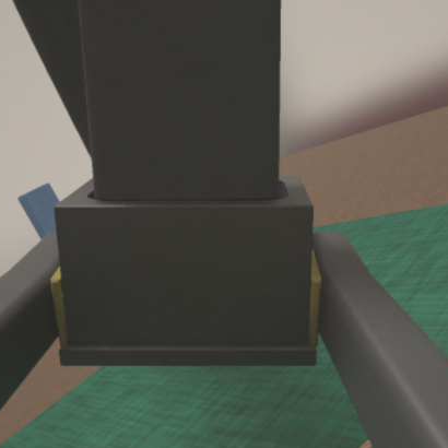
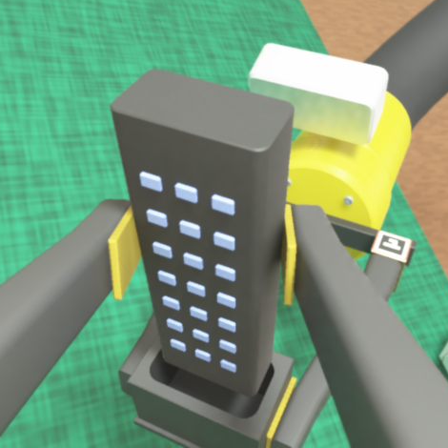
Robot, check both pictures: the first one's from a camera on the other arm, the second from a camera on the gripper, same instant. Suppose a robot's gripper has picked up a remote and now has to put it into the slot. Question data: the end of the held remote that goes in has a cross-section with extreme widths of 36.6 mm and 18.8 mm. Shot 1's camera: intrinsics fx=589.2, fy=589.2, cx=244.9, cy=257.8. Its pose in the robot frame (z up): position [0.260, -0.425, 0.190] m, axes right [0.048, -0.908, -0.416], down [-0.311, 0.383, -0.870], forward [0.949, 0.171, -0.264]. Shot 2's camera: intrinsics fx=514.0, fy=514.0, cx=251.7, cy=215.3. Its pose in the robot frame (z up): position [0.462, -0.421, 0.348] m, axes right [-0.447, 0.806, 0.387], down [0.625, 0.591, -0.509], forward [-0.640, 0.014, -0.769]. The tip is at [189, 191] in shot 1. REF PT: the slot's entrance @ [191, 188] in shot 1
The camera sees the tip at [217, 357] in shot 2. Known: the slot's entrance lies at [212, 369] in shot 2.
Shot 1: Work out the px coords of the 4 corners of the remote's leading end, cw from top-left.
[91, 201], [111, 184], [274, 182], [279, 200]

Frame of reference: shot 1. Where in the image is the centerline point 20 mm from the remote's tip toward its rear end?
[186, 92]

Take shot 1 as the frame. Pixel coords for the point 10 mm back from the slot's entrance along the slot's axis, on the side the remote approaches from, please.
[189, 142]

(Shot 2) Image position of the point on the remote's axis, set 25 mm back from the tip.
[215, 318]

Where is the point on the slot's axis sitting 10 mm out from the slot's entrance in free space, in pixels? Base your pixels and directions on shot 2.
[210, 354]

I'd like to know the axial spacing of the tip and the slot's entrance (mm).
0 mm

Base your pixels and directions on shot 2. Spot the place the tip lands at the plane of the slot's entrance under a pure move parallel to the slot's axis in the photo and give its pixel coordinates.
[217, 357]

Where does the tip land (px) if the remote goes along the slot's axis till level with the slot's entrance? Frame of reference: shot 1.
[189, 193]

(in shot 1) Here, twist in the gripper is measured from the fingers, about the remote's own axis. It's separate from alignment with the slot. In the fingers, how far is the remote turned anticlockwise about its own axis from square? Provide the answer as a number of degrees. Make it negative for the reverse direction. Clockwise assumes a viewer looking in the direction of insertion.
-22

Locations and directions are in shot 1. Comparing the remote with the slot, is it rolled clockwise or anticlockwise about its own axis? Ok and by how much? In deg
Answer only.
0°

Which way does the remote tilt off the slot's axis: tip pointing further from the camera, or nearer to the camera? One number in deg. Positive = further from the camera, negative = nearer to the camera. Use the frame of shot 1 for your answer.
-1

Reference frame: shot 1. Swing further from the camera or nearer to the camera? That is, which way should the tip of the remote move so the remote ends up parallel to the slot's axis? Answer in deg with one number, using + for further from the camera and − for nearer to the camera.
1

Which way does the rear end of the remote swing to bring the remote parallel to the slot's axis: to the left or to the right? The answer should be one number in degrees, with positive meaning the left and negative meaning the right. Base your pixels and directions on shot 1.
0

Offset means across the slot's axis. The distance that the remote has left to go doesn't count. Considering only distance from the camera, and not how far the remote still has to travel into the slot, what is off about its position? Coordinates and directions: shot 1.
It is too close to the camera

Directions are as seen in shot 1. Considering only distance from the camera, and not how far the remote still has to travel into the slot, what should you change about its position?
Move it farther from the camera

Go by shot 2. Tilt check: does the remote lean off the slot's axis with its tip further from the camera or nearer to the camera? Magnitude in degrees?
Further, 1°
